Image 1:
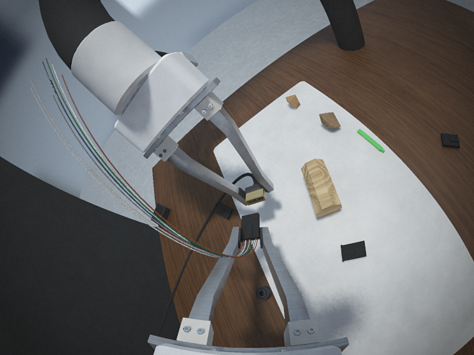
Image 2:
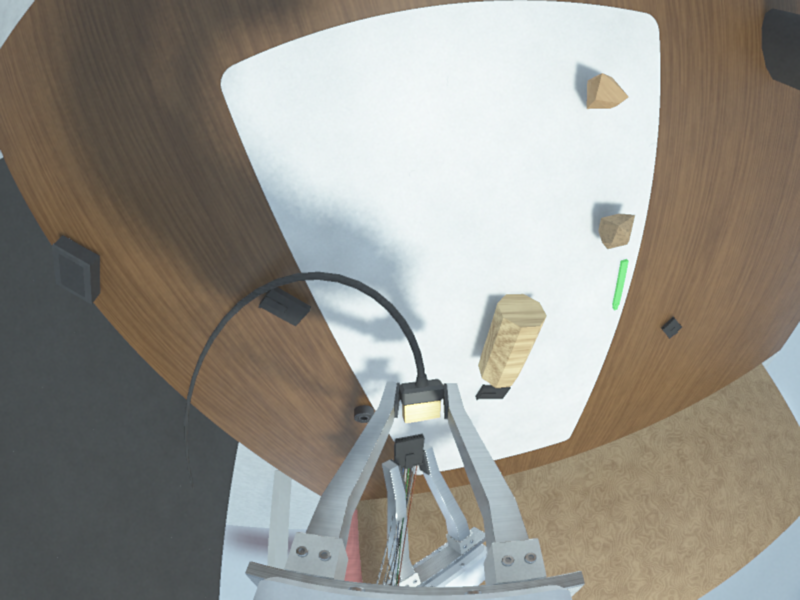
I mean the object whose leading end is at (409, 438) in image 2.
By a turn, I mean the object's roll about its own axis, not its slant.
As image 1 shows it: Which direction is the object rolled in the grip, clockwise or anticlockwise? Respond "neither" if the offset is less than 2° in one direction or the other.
anticlockwise
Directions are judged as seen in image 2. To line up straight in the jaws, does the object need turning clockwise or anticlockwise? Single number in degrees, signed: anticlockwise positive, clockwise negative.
21
